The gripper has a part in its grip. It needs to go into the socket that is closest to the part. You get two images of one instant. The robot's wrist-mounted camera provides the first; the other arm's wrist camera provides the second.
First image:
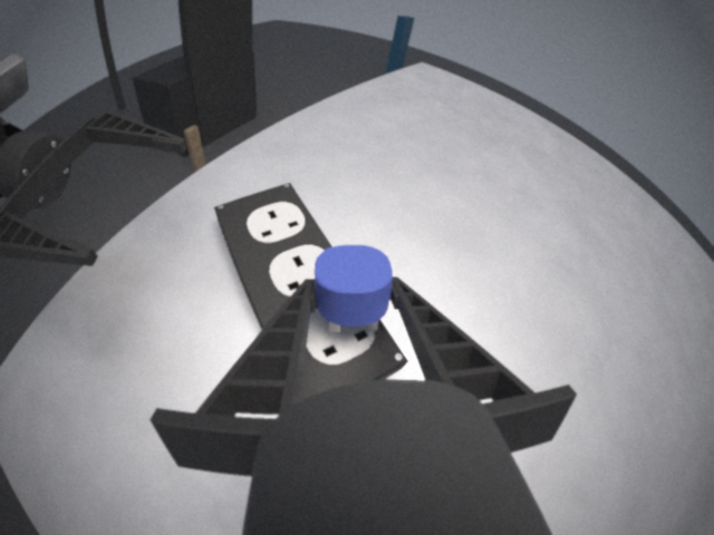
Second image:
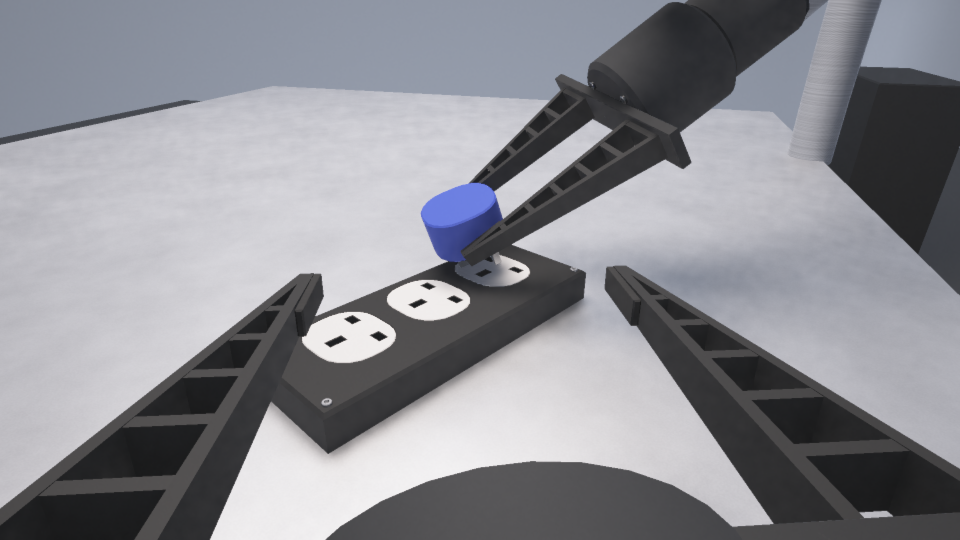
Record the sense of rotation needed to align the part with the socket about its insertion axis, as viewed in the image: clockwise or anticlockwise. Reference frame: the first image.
anticlockwise
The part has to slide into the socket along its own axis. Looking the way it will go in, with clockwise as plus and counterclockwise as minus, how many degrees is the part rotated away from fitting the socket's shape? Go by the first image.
+28°
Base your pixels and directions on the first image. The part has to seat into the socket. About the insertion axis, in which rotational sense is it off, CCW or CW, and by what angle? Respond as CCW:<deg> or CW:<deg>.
CW:28
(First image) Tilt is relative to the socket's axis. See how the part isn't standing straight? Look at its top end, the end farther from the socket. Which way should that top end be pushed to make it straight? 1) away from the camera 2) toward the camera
2
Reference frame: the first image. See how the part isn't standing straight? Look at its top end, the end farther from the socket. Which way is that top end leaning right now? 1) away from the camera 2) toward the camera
1
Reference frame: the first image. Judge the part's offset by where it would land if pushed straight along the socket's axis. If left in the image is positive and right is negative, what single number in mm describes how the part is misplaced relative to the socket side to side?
-6.7 mm
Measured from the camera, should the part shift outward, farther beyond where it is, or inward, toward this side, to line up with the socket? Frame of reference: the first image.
Inward
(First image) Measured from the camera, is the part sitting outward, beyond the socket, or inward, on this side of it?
Outward
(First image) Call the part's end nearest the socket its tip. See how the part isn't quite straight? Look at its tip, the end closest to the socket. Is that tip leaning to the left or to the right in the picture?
Right
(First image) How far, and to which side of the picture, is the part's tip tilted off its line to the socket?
9° to the right
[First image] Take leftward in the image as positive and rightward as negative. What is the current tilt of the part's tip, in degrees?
-9°
